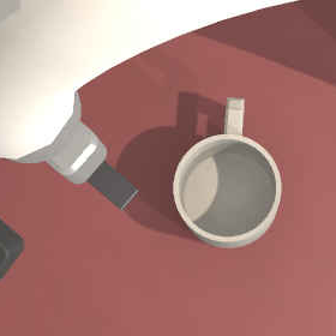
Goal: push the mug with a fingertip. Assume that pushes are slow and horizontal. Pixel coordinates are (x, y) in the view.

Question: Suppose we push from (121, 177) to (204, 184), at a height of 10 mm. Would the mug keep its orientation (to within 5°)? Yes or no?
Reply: Yes

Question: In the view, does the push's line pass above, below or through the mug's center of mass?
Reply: Through it

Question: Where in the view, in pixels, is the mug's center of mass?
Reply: (229, 185)

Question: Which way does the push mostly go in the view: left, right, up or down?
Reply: right
